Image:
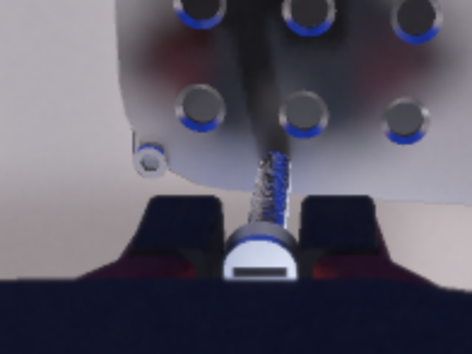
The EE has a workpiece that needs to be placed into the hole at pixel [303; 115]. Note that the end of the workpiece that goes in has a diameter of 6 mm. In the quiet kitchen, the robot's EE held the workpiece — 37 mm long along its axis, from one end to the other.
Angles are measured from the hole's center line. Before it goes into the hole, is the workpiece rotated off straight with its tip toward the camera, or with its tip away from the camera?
It's rotated with its tip toward the camera.

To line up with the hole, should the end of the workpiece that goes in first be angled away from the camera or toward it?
away

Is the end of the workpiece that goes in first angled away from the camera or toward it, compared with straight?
toward

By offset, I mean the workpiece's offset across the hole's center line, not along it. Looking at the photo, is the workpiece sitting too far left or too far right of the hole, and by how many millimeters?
Too far left, 4.0 mm

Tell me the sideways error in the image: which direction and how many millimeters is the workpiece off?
Left, 4.0 mm

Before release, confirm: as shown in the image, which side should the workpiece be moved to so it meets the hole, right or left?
Right

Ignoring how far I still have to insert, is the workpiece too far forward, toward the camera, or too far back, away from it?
It's too far back.

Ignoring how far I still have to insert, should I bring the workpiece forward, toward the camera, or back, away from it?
I should bring it forward.

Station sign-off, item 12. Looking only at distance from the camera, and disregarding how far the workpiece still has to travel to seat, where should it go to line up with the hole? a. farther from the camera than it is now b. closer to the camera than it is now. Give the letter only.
b
